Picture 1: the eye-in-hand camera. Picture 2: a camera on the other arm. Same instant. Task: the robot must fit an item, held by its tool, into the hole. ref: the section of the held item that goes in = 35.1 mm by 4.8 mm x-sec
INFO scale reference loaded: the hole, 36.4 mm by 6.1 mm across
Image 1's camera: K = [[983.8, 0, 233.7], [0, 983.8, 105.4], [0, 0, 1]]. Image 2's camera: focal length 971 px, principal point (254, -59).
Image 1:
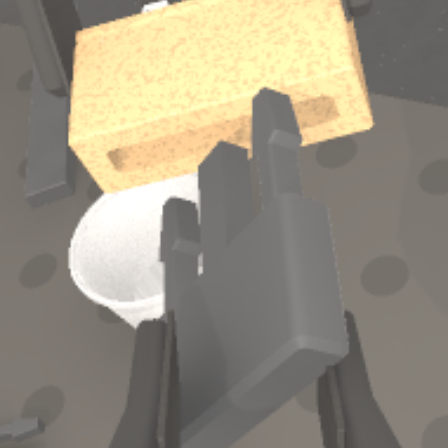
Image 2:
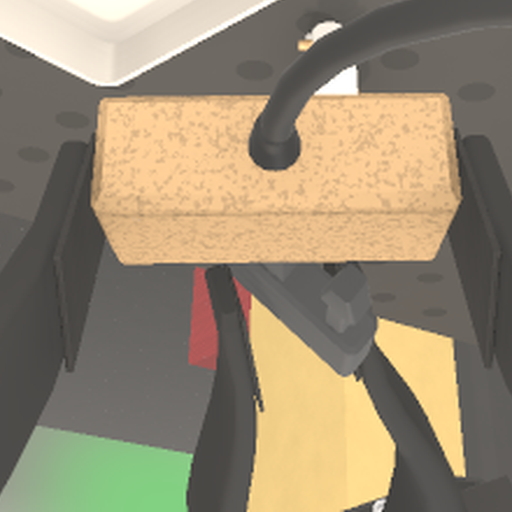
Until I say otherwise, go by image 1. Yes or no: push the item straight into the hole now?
No. Twist the item 42° clockwise, as seen from its rear end. Then slide it straight in.
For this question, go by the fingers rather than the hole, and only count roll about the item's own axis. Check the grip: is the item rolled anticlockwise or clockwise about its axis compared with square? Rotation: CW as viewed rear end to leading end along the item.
Clockwise
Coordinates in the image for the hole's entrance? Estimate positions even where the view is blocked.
(221, 135)
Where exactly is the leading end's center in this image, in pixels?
(222, 155)
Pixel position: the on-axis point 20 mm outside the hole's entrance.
(228, 244)
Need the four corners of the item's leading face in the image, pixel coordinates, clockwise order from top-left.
(262, 86), (292, 96), (187, 214), (161, 207)
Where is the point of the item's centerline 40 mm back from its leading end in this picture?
(238, 406)
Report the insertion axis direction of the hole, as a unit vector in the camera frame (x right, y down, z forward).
[-0.06, -0.74, 0.67]
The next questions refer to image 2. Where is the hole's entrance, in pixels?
(275, 210)
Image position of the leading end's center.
(275, 219)
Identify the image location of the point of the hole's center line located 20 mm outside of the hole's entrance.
(276, 250)
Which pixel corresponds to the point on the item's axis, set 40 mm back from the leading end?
(276, 287)
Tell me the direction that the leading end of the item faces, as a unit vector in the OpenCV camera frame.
[-0.02, -0.55, -0.83]
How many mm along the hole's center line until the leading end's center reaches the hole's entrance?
3.9 mm
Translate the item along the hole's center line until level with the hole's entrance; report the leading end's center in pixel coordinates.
(275, 211)
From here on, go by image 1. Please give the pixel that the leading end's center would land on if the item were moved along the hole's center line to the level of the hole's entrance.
(221, 135)
